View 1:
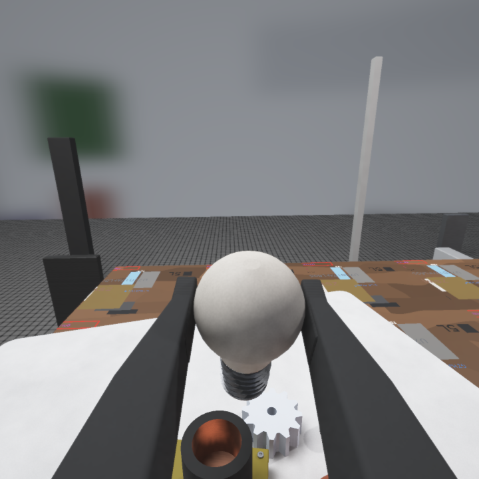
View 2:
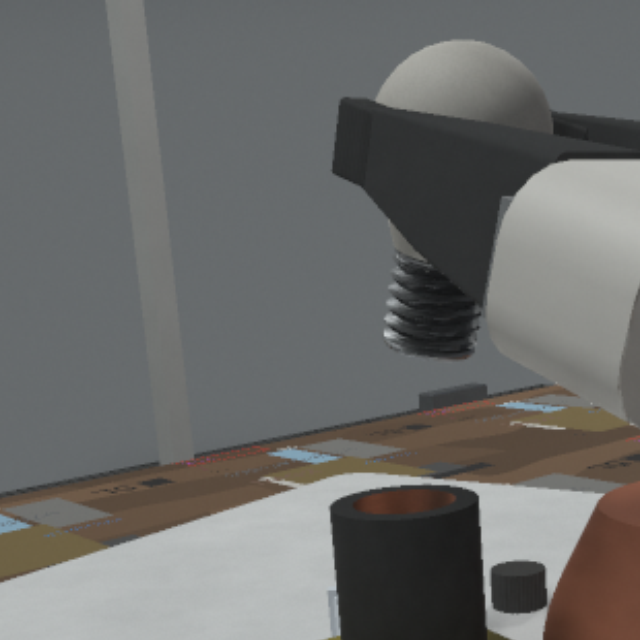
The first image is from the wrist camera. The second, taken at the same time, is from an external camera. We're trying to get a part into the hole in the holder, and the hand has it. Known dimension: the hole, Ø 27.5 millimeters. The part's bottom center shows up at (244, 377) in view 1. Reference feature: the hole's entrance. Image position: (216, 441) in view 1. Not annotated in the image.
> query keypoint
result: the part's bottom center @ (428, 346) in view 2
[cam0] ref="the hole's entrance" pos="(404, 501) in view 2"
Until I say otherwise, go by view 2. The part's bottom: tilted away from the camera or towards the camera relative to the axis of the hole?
Away
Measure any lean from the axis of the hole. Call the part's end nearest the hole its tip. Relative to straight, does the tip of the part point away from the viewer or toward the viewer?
away
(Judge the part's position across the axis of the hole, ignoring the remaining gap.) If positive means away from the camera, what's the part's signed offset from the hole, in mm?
+13 mm
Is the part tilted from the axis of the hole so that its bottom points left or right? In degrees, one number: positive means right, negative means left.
-12
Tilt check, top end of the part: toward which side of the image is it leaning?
Right
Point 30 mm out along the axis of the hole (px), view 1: (215, 398)
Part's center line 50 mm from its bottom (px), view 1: (248, 313)
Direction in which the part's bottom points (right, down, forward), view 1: [-0.03, 0.82, 0.57]
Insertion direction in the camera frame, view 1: [0.01, 0.95, 0.30]
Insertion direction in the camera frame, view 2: [0.07, 0.97, 0.22]
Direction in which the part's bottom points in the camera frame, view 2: [-0.14, 0.89, 0.43]
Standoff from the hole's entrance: 39 mm
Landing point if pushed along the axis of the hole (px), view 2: (438, 488)
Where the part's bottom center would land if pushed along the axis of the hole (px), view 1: (244, 432)
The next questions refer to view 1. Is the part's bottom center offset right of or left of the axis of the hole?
Right
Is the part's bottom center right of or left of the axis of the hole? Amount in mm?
Right, 16 mm
